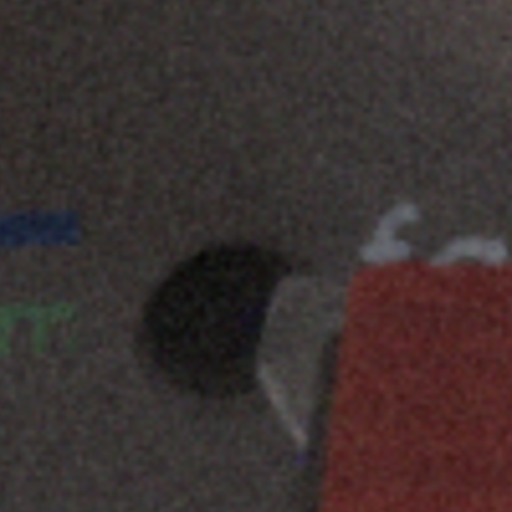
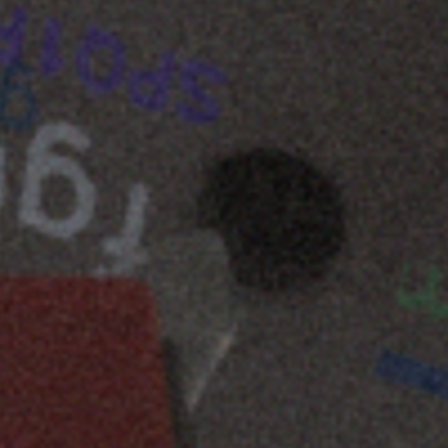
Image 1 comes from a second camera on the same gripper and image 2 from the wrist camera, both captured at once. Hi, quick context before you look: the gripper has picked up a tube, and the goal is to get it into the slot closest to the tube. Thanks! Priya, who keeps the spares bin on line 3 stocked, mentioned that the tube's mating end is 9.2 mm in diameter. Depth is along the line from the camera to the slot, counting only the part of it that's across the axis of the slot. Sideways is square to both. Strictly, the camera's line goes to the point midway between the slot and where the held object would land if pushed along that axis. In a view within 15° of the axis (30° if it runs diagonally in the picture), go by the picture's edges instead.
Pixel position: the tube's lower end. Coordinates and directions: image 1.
x=292, y=293
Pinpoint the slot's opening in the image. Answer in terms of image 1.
x=233, y=329
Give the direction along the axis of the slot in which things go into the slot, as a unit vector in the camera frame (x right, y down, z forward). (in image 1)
[-0.37, -0.58, 0.73]
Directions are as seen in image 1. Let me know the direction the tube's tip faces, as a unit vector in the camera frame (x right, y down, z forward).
[-0.37, -0.54, 0.75]
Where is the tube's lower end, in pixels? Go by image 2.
x=208, y=245
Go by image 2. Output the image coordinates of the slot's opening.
x=264, y=228
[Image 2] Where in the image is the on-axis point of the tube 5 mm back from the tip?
x=185, y=280
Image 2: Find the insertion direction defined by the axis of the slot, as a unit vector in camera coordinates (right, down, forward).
[0.36, -0.57, 0.73]
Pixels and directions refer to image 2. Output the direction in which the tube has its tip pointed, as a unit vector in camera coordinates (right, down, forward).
[0.36, -0.61, 0.71]
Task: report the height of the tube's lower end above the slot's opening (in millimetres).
0.2 mm
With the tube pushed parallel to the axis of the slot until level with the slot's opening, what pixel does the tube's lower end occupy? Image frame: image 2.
x=209, y=244
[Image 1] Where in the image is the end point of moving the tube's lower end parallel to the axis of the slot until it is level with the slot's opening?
x=291, y=291
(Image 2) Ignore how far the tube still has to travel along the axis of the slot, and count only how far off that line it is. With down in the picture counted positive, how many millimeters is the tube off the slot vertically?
1.8 mm
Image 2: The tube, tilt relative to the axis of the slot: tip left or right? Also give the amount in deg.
0°
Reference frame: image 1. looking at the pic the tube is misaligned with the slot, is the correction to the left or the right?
to the left
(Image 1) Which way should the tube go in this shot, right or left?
It should go left.
